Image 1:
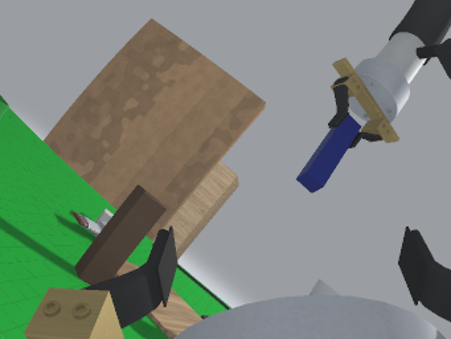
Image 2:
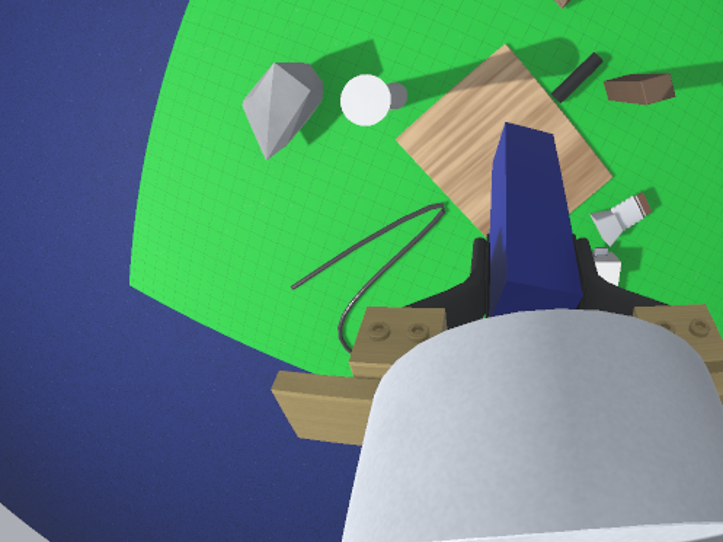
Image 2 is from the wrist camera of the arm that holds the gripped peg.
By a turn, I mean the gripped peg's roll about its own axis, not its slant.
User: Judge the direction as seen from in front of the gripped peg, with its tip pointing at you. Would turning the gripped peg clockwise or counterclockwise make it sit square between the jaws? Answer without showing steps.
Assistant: clockwise
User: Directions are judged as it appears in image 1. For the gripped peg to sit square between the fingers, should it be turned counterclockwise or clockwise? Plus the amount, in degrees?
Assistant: clockwise, 15°
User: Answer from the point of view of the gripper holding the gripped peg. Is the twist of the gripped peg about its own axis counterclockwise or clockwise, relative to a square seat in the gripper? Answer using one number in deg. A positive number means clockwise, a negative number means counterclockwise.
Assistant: +15
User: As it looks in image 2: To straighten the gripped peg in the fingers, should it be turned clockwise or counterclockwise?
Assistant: counterclockwise
